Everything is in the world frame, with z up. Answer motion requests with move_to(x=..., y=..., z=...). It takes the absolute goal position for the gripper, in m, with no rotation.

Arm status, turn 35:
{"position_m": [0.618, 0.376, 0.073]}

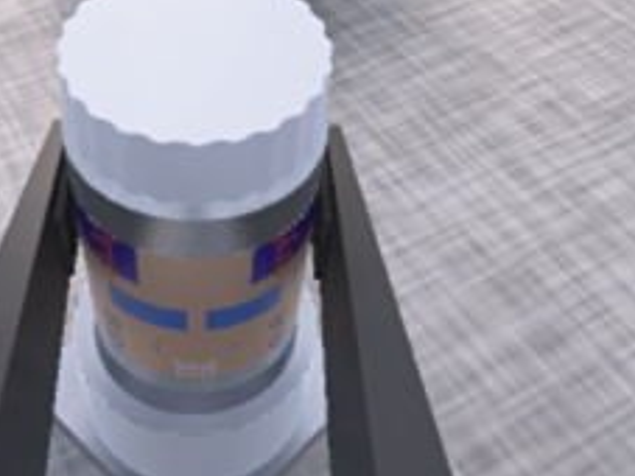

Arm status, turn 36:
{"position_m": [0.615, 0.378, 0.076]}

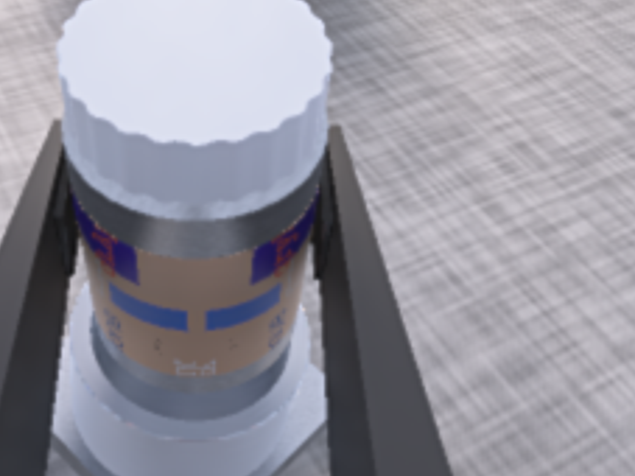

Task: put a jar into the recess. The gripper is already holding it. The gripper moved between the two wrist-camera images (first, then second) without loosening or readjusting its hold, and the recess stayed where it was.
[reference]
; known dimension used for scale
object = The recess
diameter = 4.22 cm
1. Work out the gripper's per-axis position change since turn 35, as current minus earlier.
[-0.003, 0.002, 0.003]
